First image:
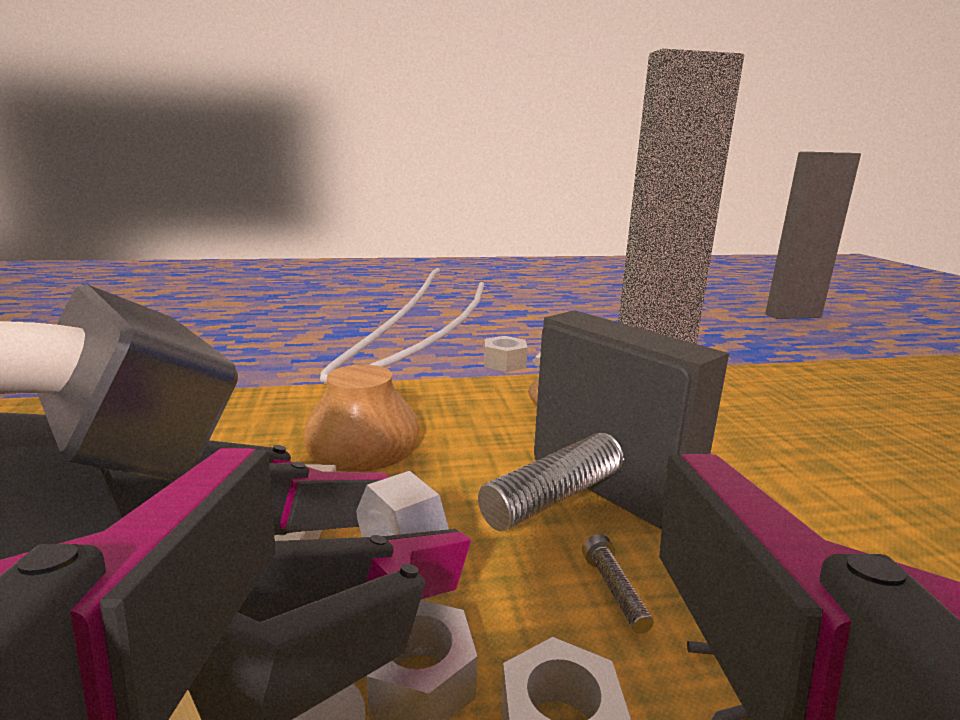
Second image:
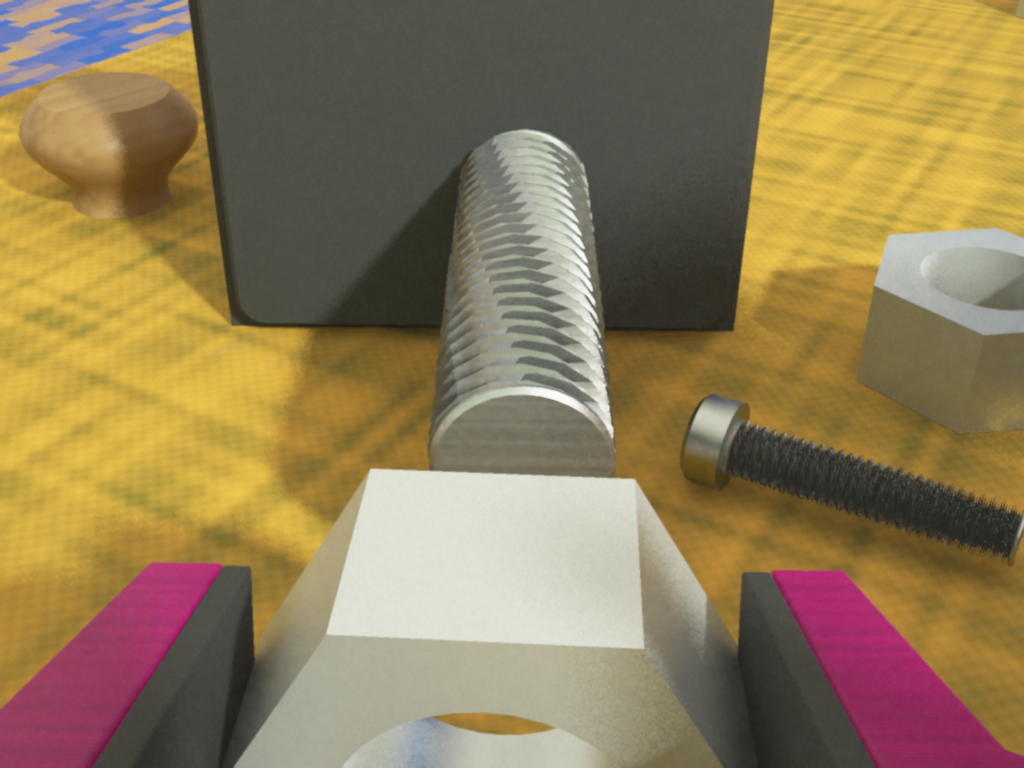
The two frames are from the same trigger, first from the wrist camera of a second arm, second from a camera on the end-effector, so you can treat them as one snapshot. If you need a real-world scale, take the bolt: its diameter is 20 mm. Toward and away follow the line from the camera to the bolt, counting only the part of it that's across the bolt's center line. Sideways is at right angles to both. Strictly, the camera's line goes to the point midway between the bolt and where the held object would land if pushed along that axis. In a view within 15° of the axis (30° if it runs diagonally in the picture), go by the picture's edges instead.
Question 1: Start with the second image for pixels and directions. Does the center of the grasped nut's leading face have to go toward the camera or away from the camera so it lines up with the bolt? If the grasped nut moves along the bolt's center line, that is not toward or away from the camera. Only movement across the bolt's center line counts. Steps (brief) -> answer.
The second image: leading end at (501, 641), bolt at (522, 468)
The first image: leading end at (424, 521), bolt at (493, 508)
Let g be the gap along the axis, d the offset away from the second image's camera, and s the offset to the right in the second image
s ≈ -1.7 mm
In the second image it looks 13.3 mm out along the axis: 0.6 g + 0.8 d + 0.01 s = 13.3
In the first image it looks -6.2 mm across the axis (down is positive): 0.73 d + 0.69 s = -6.2
Solving: g = 31.4 mm, d = -6.9 mm
Answer: away
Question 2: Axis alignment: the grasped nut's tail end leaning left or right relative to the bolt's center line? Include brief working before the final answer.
Leading end at (501, 641)
10 mm back along its center line: (492, 741)
If it were straight, that would be at (499, 744)
The difference has a component of 6.6 px left
At about 14.3 px/mm, that's 6.6 / 14.3 = 0.5 mm
Its tail end leans asin(0.5 / 10) = 3° that way, so its leading end points right
Answer: left
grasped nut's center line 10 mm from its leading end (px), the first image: (399, 531)
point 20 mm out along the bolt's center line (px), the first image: (452, 527)
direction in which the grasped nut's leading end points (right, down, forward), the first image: [0.79, -0.17, 0.59]
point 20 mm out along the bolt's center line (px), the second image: (522, 604)
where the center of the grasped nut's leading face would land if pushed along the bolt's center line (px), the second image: (506, 412)
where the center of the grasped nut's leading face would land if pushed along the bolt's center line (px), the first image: (490, 490)
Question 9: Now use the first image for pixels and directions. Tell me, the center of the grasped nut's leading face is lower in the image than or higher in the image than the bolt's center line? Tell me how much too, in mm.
higher, 6.2 mm
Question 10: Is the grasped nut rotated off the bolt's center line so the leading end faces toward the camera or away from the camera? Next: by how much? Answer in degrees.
toward, 1°
